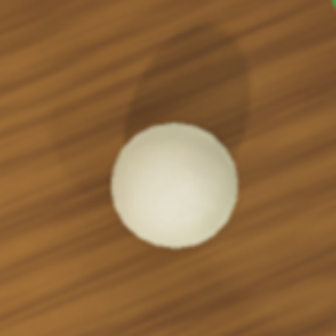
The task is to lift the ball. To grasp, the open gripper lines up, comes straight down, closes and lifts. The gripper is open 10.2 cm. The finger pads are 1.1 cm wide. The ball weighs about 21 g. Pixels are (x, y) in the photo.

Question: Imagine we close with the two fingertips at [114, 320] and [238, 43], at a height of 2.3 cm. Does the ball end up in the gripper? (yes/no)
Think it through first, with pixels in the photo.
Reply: Way in: clear.
The fingers overlap it by 1.8 cm from their tips.
Width at the pads: 3.9 cm
Once gripped, the pads press on it about 10° from head-on.
Weight: about 21 g
Center of mass: [173, 185], 0.1 cm horizontally from the middle of where it's gripped
The pads can hold that.
Answer: yes
